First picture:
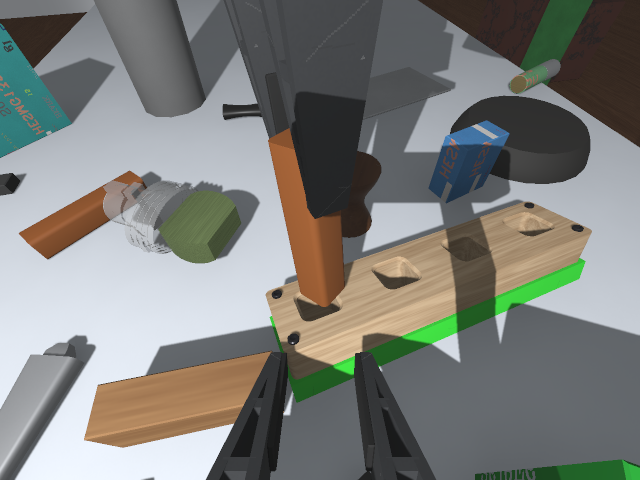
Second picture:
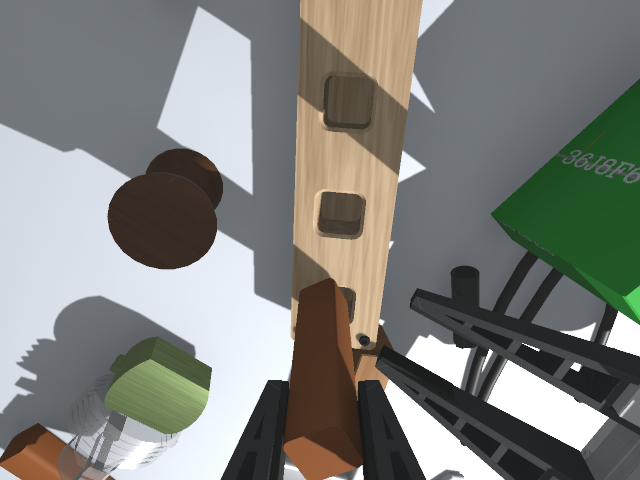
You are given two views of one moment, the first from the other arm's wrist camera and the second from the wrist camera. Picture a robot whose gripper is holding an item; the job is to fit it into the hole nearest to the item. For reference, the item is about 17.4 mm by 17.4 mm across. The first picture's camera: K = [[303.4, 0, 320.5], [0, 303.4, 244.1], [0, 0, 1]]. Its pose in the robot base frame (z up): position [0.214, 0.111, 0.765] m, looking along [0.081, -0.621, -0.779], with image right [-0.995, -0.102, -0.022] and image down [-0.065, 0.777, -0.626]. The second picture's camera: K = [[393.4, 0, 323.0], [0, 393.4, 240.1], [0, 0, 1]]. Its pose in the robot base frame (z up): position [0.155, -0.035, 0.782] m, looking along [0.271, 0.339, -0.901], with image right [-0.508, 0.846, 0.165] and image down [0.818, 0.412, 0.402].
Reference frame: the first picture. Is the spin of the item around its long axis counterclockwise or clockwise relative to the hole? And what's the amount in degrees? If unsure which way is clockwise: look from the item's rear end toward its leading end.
counterclockwise, 29.7 degrees

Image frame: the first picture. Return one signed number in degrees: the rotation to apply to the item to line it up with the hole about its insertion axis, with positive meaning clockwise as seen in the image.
29.7

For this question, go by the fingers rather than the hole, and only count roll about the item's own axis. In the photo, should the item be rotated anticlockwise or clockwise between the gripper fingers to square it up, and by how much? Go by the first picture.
It should be rotated 26.5° clockwise between the fingers.

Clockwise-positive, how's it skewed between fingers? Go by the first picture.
-26.5°

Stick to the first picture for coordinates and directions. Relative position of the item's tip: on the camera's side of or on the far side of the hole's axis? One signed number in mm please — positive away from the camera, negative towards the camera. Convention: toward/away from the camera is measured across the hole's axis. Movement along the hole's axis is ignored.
5

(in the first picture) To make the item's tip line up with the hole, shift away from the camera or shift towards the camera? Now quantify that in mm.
towards, 5 mm

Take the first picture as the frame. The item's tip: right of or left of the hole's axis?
right

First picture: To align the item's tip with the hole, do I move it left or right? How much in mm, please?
left, 3 mm

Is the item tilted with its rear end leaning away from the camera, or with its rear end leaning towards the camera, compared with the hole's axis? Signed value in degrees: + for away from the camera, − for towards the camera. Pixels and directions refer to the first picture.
-6.3
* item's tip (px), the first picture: [322, 288]
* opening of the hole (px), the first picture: [317, 300]
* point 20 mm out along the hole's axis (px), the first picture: [311, 270]
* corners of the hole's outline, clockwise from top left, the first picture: [294, 295], [327, 283], [342, 307], [305, 320]
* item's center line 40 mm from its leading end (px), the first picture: [314, 225]
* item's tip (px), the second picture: [323, 298]
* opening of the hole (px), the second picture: [331, 304]
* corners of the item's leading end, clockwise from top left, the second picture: [297, 291], [332, 275], [349, 306], [314, 320]
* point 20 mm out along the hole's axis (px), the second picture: [327, 331]
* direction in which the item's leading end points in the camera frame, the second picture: [0.00, -0.40, 0.91]
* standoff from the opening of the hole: 3 mm
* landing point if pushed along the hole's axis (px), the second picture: [324, 295]
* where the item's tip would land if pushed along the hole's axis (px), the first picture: [323, 292]

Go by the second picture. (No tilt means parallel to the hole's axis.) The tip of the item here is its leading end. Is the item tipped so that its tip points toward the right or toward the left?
Its tip points toward the left.

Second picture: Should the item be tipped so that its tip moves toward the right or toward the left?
Its tip should move toward the right.
